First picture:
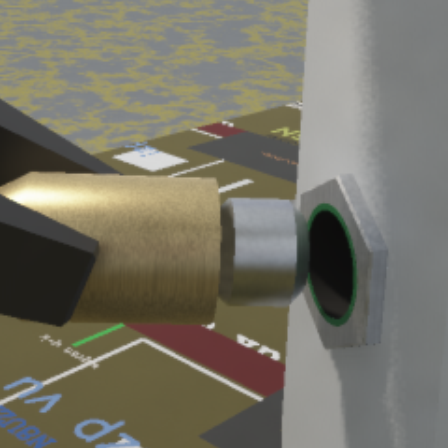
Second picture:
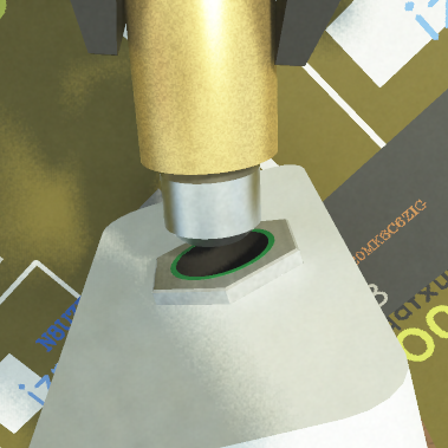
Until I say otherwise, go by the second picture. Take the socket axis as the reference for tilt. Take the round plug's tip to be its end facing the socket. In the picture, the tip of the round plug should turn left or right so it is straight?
right
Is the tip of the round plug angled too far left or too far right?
Too far left
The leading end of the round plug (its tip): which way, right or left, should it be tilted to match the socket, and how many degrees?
Right, 13.6°
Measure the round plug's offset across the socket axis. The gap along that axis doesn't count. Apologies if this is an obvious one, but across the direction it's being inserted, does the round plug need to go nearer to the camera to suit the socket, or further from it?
further
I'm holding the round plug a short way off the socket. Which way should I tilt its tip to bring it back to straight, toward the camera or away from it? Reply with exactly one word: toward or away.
toward
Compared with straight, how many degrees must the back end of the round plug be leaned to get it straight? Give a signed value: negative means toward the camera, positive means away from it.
+2.7°
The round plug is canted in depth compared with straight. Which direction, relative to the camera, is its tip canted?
Away from the camera
